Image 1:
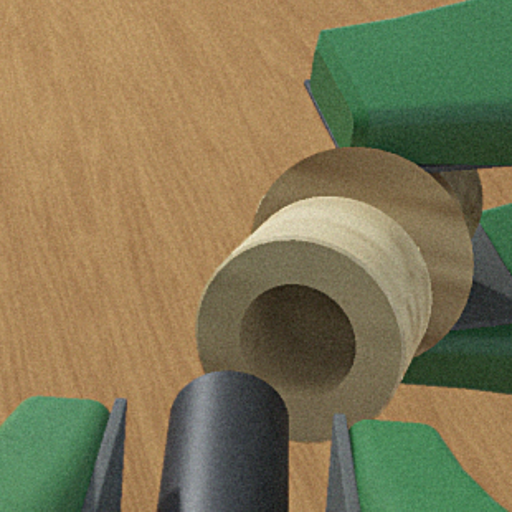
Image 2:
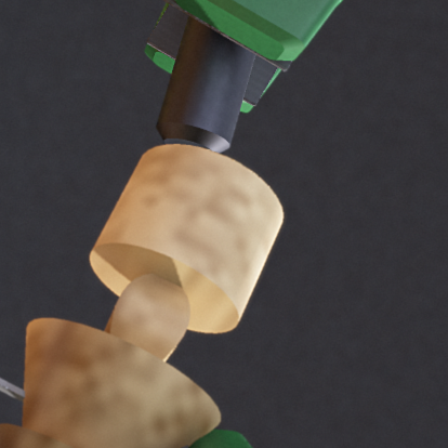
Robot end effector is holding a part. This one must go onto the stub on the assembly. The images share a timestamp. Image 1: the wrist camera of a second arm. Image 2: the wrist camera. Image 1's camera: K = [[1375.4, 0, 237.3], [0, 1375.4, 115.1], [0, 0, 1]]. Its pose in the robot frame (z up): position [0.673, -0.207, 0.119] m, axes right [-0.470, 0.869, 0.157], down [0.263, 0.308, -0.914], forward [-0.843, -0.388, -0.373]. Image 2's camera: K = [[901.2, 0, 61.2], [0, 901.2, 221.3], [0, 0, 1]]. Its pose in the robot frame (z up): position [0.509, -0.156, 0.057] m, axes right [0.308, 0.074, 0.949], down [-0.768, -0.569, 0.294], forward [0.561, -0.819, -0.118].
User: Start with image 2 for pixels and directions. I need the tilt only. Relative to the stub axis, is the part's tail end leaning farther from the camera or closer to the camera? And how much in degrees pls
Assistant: 17° closer
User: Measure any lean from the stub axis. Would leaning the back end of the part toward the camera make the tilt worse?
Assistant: Yes
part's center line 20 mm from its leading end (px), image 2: (140, 334)
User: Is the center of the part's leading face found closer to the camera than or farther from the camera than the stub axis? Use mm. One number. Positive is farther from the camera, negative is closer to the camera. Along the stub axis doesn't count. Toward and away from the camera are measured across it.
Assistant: -5
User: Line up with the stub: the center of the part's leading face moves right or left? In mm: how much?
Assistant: 4 mm left
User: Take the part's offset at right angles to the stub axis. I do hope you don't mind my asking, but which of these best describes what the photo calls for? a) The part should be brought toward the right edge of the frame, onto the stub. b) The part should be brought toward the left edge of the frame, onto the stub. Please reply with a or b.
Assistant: b
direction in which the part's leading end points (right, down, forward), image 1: [-0.29, 0.18, -0.94]
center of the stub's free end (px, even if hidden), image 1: (230, 410)
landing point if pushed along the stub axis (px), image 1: (297, 380)
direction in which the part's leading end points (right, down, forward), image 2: [0.45, -0.80, 0.39]
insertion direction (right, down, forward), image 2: [0.29, -0.95, 0.14]
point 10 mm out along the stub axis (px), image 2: (167, 223)
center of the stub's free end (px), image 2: (189, 147)
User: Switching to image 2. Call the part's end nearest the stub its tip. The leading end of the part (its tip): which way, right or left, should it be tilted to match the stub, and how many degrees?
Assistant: Left, 9°
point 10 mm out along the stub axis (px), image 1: (234, 343)
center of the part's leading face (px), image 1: (297, 341)
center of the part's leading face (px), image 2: (209, 191)
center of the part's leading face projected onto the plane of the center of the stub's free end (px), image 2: (222, 146)
